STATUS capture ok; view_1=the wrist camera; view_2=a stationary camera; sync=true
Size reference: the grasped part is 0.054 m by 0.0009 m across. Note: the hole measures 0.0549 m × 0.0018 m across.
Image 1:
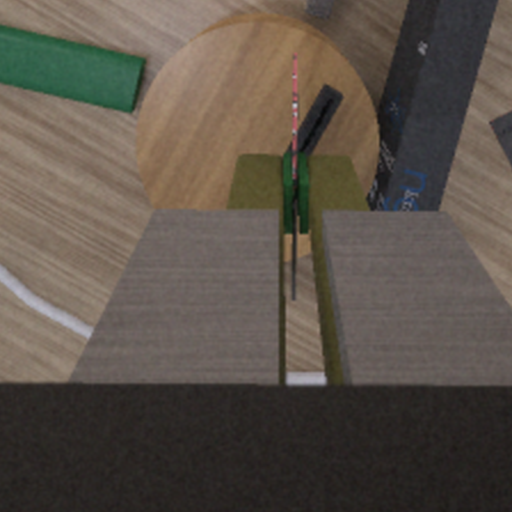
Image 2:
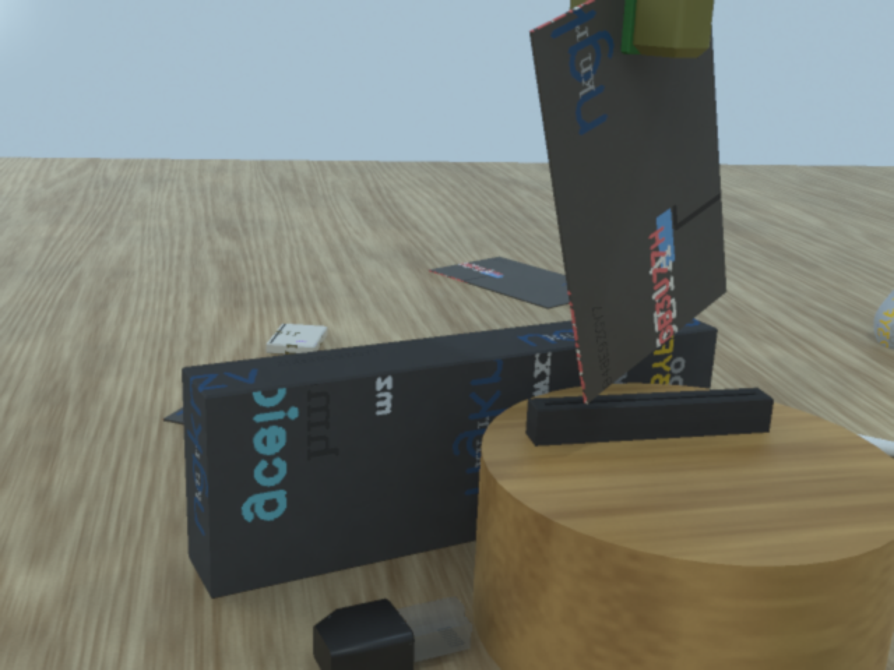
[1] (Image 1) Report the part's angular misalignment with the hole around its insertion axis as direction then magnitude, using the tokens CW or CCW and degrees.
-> CCW 29

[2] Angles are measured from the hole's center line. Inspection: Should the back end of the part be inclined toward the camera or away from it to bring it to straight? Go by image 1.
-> The back end should be inclined 20° away from the camera.

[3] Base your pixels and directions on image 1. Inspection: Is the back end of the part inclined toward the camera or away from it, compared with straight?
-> The back end is inclined 20° toward the camera.

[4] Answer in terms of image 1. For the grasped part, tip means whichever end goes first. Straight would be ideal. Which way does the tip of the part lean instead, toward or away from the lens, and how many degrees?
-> Away from the lens, 20°
